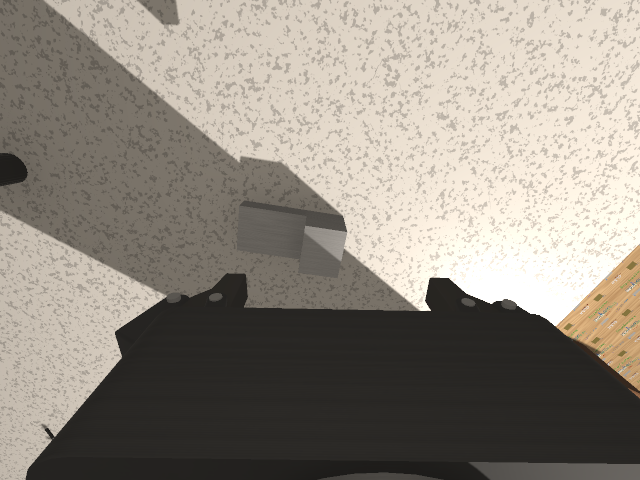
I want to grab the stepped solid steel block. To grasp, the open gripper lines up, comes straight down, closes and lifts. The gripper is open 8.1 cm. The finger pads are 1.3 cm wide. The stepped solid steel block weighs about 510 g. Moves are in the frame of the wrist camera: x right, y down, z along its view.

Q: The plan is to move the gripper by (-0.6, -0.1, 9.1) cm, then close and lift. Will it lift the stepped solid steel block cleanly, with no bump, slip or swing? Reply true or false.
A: true
